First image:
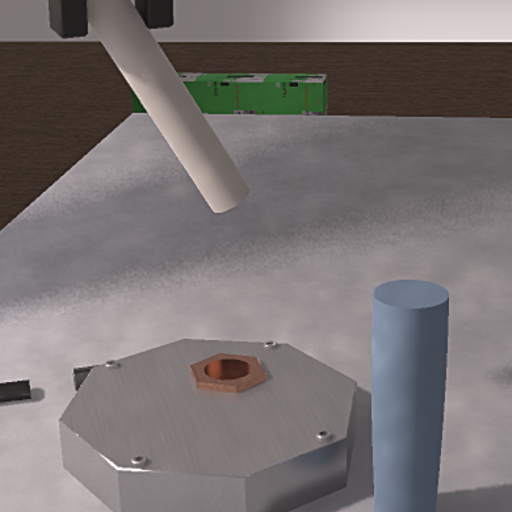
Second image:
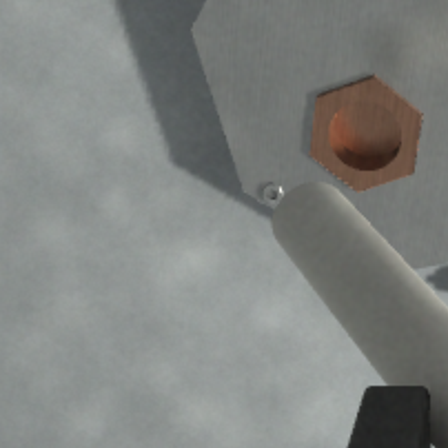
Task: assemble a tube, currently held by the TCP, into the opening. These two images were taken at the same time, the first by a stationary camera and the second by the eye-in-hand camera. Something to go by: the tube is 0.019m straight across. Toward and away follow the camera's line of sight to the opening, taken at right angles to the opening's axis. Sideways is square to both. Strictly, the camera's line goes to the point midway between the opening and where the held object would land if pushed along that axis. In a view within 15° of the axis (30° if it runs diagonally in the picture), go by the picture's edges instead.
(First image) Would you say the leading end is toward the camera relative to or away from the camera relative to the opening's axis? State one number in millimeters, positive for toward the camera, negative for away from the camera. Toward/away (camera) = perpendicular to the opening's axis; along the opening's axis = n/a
4.0

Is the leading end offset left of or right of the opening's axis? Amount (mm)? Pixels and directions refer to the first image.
4.5 mm right

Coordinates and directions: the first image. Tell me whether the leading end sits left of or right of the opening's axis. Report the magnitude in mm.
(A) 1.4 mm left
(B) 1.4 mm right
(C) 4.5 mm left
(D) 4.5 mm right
D

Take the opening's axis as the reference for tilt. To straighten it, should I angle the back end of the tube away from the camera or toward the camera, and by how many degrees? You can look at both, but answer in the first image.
Away from the camera, 6 degrees

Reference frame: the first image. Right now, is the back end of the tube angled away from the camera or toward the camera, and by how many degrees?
Toward the camera, 6 degrees

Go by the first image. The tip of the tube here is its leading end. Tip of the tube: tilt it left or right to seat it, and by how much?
Left by 29°

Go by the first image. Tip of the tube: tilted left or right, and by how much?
Right by 29°
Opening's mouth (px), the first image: (227, 369)
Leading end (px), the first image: (231, 199)
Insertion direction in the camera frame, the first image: [0.04, 0.92, 0.38]
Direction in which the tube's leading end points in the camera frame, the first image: [0.52, 0.76, 0.40]
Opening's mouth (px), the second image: (365, 136)
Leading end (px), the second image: (310, 219)
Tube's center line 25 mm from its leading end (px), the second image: (350, 265)
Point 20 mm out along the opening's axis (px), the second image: (357, 156)
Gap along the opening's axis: 84.1 mm
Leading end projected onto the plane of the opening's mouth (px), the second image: (355, 119)
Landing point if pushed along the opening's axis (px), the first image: (237, 372)

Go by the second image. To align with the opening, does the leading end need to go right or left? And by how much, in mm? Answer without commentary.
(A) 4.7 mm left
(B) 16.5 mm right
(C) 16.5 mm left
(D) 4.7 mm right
D

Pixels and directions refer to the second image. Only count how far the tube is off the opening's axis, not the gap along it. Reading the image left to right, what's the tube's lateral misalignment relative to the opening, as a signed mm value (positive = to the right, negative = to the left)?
-4.7 mm

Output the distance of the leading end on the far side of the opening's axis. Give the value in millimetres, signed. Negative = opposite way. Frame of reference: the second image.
-3.7

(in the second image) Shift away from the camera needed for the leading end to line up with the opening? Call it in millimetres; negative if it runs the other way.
3.7
